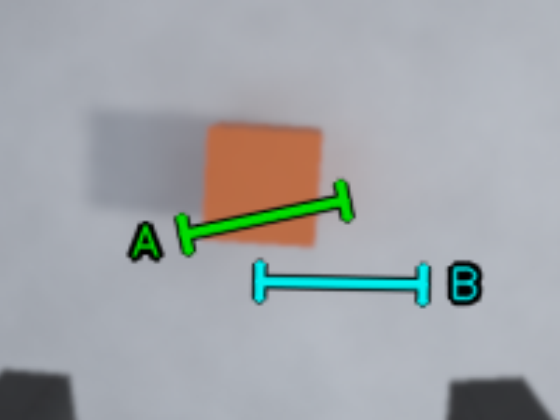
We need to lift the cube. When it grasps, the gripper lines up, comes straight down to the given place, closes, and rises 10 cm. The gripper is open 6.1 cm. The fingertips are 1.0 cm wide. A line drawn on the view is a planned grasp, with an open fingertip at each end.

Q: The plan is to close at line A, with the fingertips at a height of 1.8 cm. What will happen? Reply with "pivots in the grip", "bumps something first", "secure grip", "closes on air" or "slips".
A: secure grip
